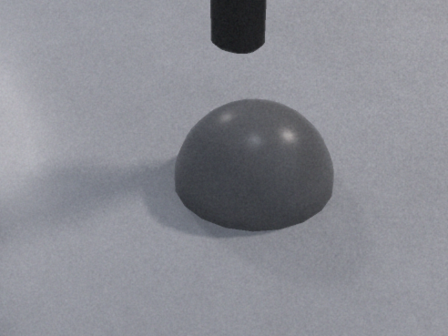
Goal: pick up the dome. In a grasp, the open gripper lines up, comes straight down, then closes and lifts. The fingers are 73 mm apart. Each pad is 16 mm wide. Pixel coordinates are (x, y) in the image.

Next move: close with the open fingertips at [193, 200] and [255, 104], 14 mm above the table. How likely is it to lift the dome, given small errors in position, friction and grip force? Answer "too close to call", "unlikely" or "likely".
too close to call
